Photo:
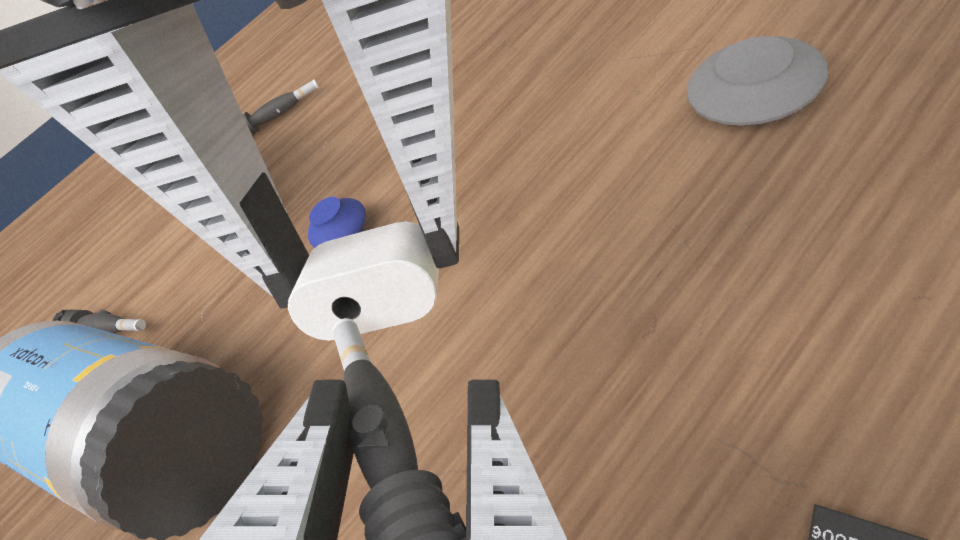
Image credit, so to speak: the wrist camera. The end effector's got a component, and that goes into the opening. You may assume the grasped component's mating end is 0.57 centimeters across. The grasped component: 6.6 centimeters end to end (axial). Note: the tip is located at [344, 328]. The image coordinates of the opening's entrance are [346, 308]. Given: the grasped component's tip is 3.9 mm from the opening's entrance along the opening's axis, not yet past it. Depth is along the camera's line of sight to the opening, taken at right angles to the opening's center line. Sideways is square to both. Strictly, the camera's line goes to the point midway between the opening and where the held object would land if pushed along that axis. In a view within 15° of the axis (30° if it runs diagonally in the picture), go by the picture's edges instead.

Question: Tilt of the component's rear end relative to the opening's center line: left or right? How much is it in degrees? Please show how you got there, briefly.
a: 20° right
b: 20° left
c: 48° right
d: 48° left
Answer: Tip at [344, 328]
50 mm back along its center line: [404, 507]
If it were straight, that would be at [284, 523]
The difference has a component of 109.7 px right
At about 6.26 px/mm, that's 109.7 / 6.26 = 17.5 mm
Its rear end leans asin(17.5 / 50) = 20° that way, so its tip points left
Answer: a

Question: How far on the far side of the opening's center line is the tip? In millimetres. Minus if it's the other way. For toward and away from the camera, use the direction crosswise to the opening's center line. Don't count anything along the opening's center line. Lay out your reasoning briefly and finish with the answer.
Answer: Tip at [344, 328], opening at [346, 308]
Gap along the axis ≈ 3.9 mm
Pushed straight in, it lands at [347, 317]
Its miss has a component of 8.4 px away from the camera
Scale that way ≈ 3.38 px/mm
Offset = 8.4 / 3.38 = 2.5 mm
Answer: +2.5

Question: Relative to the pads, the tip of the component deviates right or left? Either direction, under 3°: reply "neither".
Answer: left

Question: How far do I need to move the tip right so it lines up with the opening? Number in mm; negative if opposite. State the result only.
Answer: -1.0
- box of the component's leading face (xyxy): [332, 318, 357, 338]
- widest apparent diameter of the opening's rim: 28 px
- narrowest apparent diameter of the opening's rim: 22 px
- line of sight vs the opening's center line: 38°
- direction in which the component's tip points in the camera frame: [-0.38, -0.51, 0.77]
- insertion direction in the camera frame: [-0.01, -0.53, 0.85]
